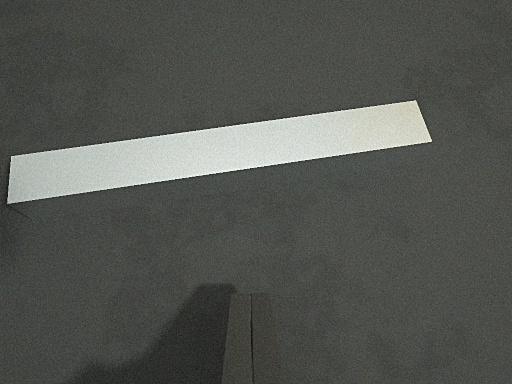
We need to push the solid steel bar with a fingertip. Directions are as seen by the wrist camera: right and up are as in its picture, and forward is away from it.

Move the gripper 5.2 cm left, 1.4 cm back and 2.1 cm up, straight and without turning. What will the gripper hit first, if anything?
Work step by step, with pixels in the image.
Path of the gripper's tip: (250, 318) to (83, 265)
Height above the table: 1.3 cm to 3.4 cm
Nothing is in the way.
Answer: Nothing

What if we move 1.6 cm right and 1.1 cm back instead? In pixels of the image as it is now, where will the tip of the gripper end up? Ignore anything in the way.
(300, 329)
